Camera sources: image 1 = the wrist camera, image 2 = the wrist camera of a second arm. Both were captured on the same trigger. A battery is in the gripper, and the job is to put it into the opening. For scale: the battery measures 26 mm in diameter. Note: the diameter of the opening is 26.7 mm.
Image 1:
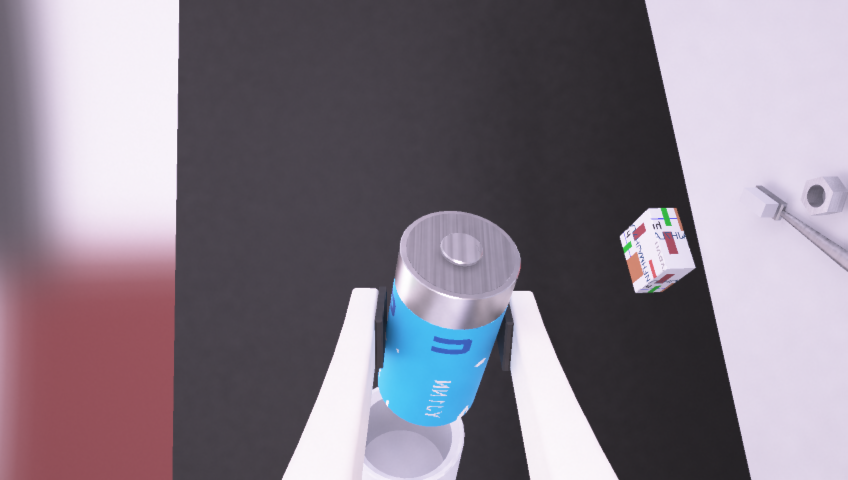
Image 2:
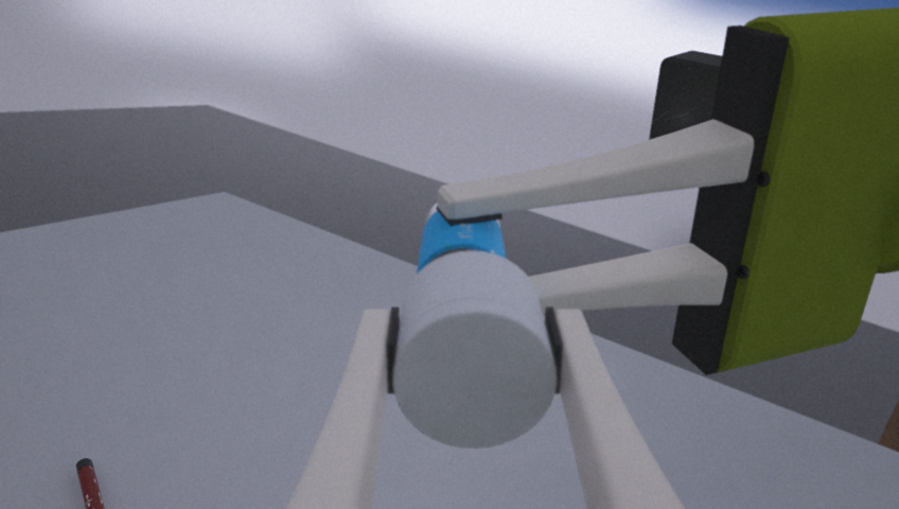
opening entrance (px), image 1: (406, 430)
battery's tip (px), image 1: (426, 382)
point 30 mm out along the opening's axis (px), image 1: (412, 367)
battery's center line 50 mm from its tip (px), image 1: (461, 251)
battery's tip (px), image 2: (462, 288)
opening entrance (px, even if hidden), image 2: (470, 313)
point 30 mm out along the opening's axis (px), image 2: (467, 261)
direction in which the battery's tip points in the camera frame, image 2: [-0.01, 0.35, -0.94]
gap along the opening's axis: 21 mm
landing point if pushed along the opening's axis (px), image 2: (464, 328)
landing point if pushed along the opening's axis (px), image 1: (421, 425)
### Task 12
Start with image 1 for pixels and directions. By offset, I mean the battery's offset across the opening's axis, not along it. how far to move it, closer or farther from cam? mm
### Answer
closer, 2 mm
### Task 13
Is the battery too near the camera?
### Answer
No
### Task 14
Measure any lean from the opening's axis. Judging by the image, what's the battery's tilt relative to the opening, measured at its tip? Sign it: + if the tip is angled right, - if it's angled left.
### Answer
-3.9°
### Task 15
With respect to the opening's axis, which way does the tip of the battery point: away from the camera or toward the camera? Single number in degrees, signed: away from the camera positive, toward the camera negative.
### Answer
0.5
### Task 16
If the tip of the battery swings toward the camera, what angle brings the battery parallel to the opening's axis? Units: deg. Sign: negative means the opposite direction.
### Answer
0.5
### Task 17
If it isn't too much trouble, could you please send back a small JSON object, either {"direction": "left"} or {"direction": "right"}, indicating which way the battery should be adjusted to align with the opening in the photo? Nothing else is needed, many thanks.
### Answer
{"direction": "left"}
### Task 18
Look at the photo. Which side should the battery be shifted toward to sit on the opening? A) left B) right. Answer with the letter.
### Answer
A
